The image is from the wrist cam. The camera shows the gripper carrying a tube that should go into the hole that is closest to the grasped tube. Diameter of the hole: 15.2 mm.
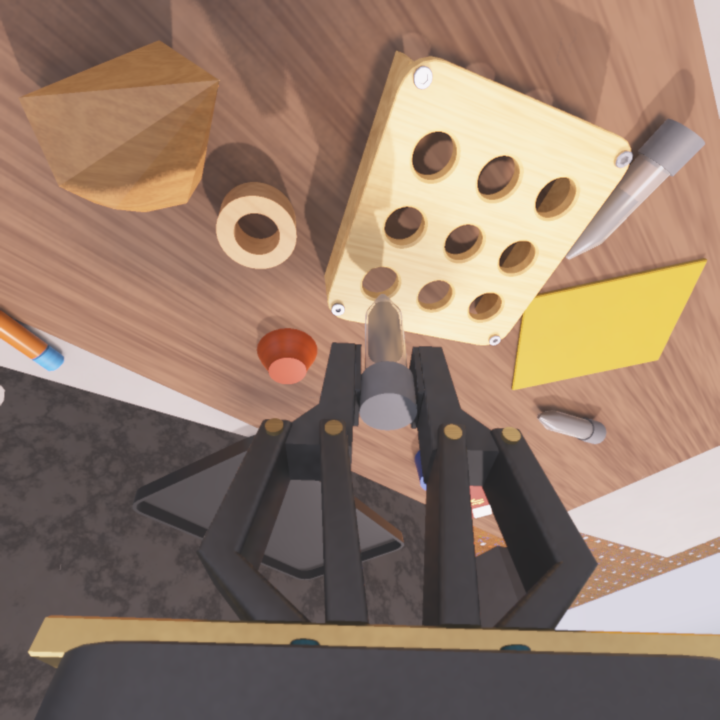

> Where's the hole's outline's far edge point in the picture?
[384, 298]
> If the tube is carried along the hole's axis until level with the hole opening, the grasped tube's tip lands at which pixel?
[380, 289]
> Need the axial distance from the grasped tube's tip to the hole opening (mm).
6 mm
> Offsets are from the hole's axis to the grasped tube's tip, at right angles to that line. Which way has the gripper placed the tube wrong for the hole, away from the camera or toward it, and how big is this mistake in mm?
Away from the camera, 2 mm.
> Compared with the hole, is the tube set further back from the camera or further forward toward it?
Further back
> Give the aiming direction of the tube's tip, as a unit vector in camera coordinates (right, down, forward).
[0.01, -0.68, 0.73]
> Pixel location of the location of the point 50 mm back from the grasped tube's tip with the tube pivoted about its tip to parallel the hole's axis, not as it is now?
[409, 390]
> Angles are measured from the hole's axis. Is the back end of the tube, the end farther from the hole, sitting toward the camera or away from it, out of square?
Toward the camera
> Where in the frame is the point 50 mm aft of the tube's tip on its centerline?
[387, 389]
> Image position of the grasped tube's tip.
[382, 297]
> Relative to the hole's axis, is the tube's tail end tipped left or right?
left
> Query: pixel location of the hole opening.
[380, 284]
